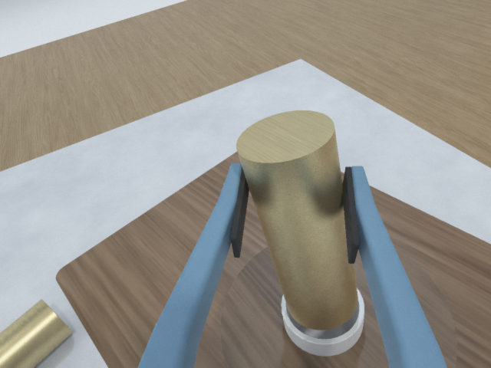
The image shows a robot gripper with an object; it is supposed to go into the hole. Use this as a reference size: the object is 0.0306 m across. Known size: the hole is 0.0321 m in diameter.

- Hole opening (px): (321, 304)
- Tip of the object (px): (321, 298)
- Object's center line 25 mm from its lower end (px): (312, 259)
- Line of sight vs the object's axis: 37°
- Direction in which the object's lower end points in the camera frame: [0.25, 0.78, 0.57]
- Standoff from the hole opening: 5.6 mm
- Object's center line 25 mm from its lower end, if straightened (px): (319, 263)
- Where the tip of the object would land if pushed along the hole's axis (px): (321, 304)
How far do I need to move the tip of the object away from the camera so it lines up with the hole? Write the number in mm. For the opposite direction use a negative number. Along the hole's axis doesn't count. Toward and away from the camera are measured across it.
0.4
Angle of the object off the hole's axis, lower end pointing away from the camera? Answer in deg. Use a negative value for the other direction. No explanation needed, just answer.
-5
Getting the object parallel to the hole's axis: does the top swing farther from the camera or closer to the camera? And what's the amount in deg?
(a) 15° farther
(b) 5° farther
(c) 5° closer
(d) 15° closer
c
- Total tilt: 8°
